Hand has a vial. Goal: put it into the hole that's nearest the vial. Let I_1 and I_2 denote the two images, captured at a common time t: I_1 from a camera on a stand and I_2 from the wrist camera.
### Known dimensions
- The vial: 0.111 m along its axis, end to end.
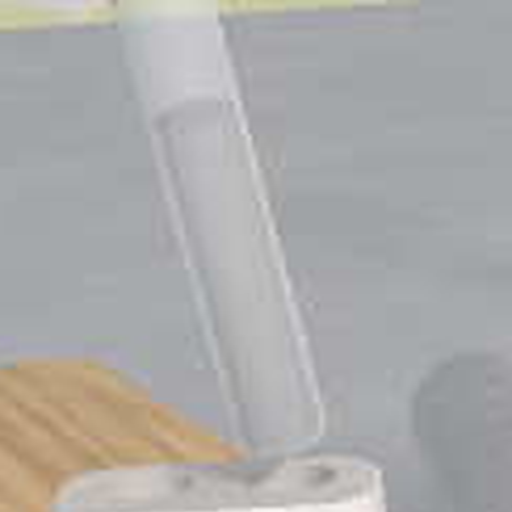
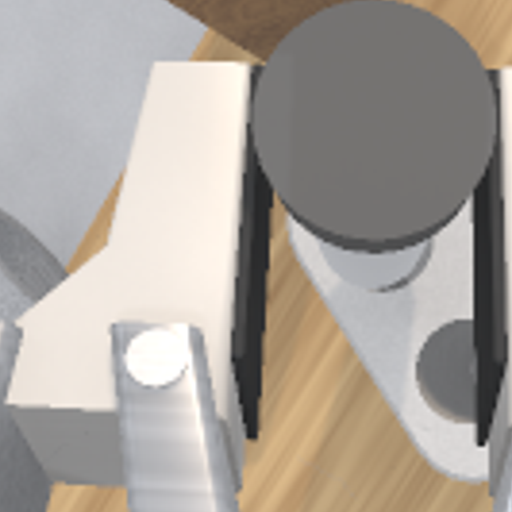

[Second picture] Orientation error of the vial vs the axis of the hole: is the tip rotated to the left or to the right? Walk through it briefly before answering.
Tip at (371,237)
50 mm back along its center line: (372,202)
If it were straight, that would be at (269,202)
The difference has a component of 99.4 px to the right
At about 8.07 px/mm, that's 99.4 / 8.07 = 12.3 mm
Its rear end leans asin(12.3 / 50) = 14° that way, so its tip points to the left
Answer: Left
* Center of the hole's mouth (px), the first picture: (288,477)
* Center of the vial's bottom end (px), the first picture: (284,439)
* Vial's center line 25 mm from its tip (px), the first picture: (248,311)
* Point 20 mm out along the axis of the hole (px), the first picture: (277,366)
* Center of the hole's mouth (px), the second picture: (382,239)
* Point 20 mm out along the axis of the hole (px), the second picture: (349,228)
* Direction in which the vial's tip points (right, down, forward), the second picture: [0.03, 0.22, 0.97]
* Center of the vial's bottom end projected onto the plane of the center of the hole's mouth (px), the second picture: (382,240)
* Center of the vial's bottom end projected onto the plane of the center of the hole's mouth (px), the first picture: (288,477)
